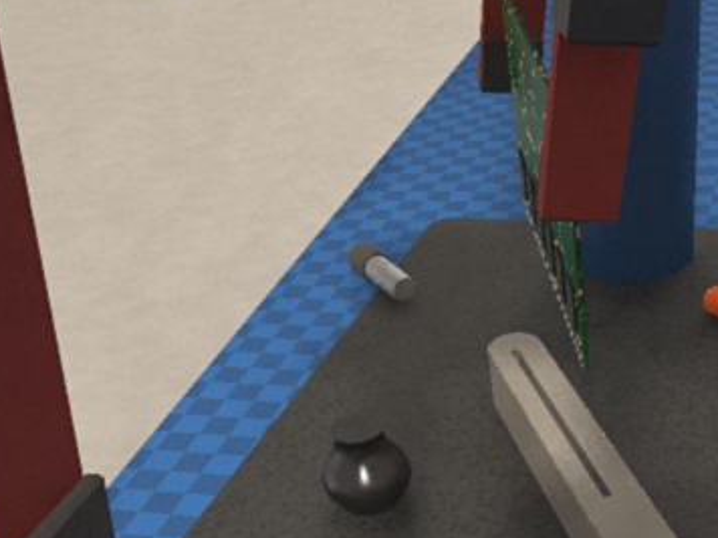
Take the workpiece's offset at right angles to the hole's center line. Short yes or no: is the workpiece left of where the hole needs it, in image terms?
No

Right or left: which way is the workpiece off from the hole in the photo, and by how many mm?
Right, 1.8 mm

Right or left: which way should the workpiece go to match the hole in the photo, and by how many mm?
Left, 1.8 mm

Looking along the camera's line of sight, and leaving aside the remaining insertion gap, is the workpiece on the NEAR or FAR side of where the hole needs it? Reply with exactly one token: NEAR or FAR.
FAR

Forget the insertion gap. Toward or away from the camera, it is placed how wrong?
Too far away from the camera

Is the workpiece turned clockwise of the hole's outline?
Yes.

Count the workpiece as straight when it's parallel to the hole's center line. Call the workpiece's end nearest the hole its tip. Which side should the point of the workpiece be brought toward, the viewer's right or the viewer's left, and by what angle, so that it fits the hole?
The viewer's left, 1.7°

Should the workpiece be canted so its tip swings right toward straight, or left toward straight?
Left

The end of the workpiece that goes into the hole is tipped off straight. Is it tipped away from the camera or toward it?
away
